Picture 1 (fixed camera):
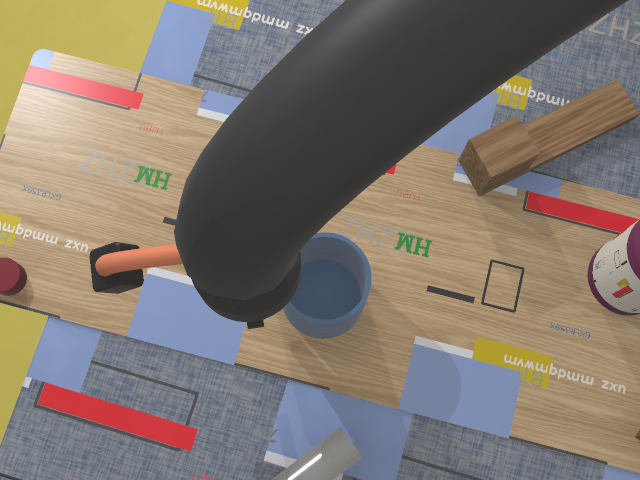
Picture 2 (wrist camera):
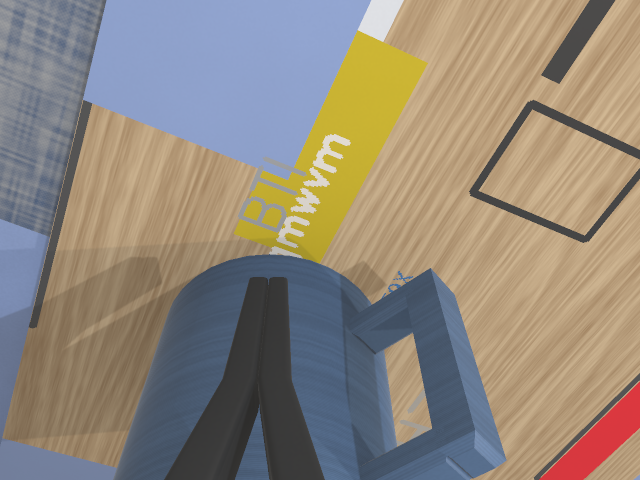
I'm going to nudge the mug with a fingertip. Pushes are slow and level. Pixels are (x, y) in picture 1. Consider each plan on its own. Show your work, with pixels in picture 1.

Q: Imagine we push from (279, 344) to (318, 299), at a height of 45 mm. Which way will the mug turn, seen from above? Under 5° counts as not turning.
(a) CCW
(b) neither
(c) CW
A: Center of mass: (318, 284)
Looking along the push, its line passes 10 mm right of the center of mass.
Pushing on the right turns it counterclockwise.
Answer: a

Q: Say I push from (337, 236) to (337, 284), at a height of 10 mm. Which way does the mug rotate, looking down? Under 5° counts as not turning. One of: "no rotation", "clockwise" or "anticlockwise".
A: Center of mass: (318, 284)
Looking along the push, its line passes 17 mm left of the center of mass.
Pushing on the left turns it clockwise.
Answer: clockwise
